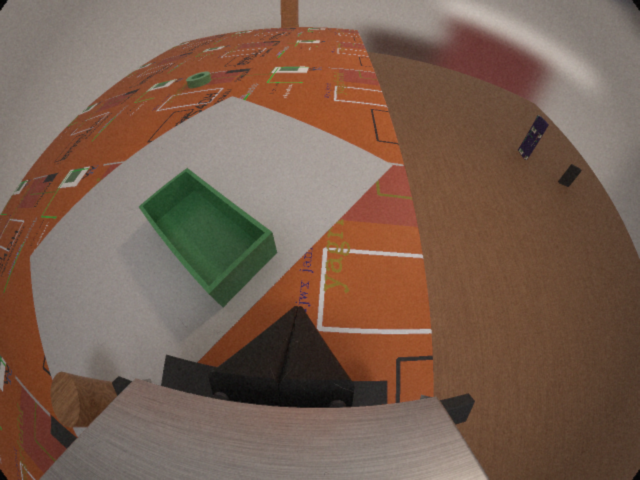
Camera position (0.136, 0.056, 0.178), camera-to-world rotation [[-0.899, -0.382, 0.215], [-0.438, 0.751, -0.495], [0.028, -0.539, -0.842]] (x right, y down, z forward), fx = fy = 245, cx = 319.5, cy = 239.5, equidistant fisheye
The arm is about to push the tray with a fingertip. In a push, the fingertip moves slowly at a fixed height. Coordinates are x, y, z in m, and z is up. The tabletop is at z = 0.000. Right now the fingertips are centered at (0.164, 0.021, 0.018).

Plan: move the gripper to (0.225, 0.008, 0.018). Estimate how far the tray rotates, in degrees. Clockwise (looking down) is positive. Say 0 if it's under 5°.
0
